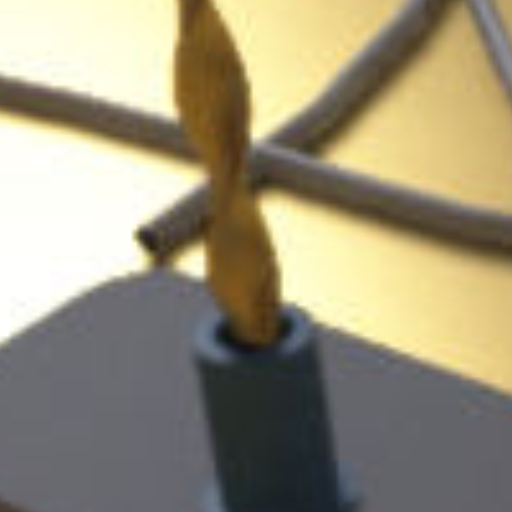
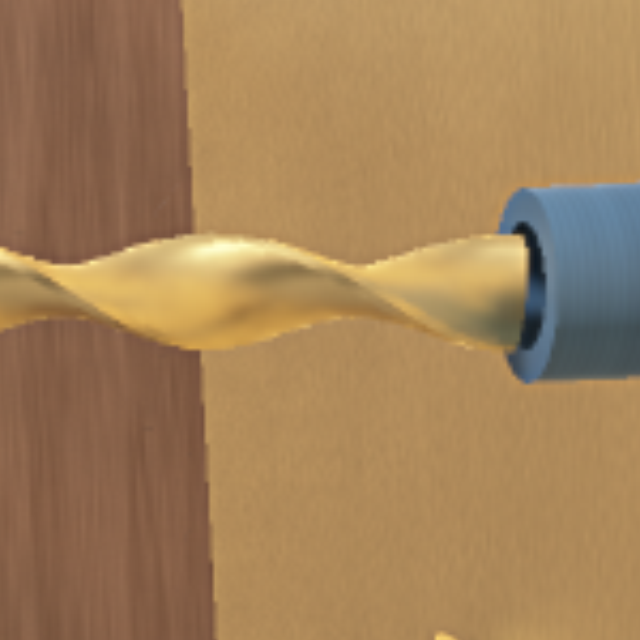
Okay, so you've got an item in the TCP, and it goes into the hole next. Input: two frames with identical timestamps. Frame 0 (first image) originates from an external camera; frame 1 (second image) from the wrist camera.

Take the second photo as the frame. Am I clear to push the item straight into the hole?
Not yet. Swing the item's back end 3° toward the bottom of the picture, pivoting on its leading end. Then guide it straight in.
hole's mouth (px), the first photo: (253, 330)
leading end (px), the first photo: (252, 330)
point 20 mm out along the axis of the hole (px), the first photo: (226, 169)
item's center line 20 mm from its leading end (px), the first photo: (223, 164)
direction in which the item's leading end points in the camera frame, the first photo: [0.07, 0.81, 0.58]
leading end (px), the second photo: (517, 293)
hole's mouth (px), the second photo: (524, 286)
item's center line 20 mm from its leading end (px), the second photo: (233, 292)
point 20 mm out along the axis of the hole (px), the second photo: (238, 299)
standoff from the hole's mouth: 0 mm
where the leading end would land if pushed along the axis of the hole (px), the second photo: (522, 292)
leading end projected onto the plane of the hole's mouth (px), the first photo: (253, 333)
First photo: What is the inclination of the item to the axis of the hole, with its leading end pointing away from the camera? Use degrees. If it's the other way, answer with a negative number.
-3
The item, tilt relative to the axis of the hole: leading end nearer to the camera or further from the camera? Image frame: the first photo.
nearer
